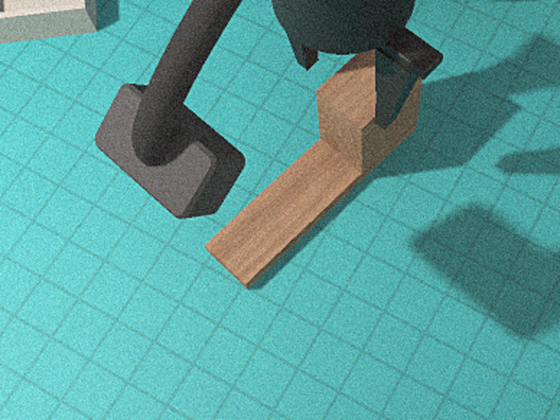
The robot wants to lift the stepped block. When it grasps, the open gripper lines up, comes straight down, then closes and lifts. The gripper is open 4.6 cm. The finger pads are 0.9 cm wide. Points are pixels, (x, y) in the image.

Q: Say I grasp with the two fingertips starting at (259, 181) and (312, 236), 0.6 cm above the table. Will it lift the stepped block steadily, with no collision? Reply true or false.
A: true
